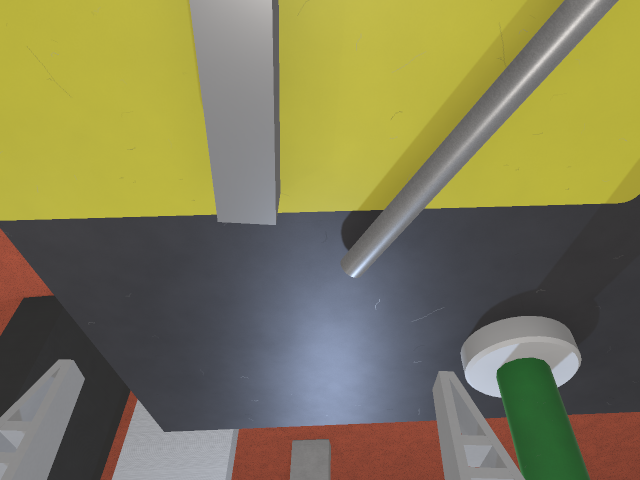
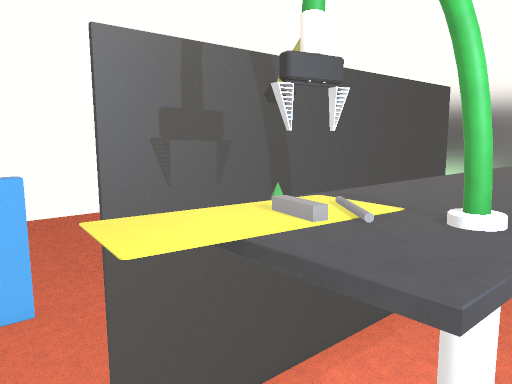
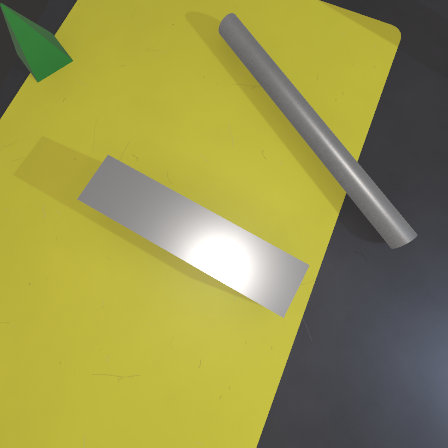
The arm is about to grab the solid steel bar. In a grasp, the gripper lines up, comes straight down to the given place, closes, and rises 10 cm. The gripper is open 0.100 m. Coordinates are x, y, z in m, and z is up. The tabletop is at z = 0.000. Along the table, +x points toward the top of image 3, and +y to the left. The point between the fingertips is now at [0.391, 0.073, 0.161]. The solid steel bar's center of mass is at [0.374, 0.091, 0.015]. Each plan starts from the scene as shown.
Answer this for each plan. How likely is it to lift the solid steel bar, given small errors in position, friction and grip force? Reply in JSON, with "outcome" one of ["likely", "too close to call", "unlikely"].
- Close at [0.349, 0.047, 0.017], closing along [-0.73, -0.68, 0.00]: {"outcome": "unlikely"}
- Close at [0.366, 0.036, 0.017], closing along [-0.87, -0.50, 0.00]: {"outcome": "unlikely"}
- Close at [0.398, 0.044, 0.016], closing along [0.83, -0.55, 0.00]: {"outcome": "unlikely"}
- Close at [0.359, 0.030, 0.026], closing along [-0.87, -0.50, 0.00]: {"outcome": "unlikely"}
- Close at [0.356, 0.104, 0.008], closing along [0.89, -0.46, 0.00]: {"outcome": "likely"}
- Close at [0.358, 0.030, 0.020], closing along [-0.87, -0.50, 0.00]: {"outcome": "unlikely"}
